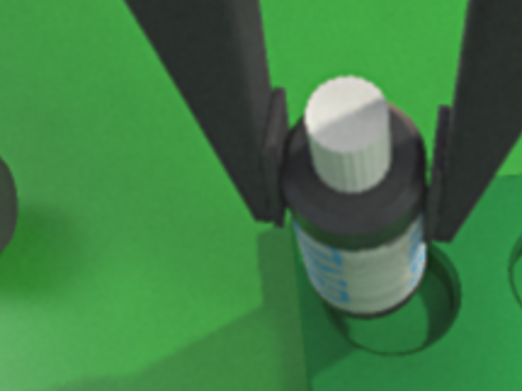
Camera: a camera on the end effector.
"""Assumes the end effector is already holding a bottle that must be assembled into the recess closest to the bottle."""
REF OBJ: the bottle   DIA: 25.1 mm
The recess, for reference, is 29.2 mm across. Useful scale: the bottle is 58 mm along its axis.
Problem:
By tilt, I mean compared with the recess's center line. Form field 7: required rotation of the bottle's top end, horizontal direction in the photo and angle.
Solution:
Right, 3.2°

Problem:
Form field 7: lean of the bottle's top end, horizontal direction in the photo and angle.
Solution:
Left, 3.2°

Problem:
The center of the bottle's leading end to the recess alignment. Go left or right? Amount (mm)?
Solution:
6 mm right

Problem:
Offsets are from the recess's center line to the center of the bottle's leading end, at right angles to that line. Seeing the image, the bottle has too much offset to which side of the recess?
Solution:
The left

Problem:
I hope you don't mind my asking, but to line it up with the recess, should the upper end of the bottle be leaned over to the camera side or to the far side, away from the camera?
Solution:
Far side

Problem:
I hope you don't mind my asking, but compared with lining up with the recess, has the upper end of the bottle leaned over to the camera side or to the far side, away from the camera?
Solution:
Camera side

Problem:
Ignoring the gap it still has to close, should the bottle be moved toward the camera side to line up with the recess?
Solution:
Yes

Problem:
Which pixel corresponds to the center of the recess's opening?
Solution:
[391, 291]

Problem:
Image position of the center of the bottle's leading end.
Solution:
[366, 268]

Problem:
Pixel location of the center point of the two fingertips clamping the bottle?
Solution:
[357, 205]

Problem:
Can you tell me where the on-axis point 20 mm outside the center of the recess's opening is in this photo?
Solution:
[395, 243]

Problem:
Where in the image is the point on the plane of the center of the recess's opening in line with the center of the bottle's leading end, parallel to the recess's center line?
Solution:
[366, 286]

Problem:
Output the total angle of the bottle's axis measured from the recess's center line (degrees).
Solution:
8.6
